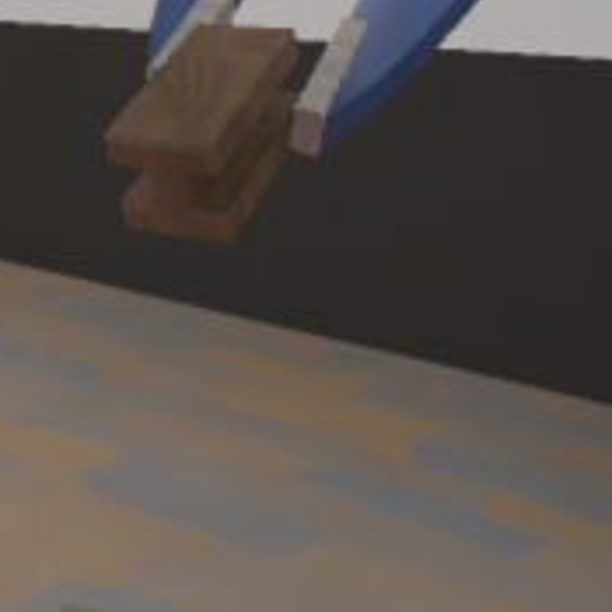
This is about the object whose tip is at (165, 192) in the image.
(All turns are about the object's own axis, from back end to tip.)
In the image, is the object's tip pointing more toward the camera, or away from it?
Toward
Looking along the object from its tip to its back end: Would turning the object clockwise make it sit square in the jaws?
Yes
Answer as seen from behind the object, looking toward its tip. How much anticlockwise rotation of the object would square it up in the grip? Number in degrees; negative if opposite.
16
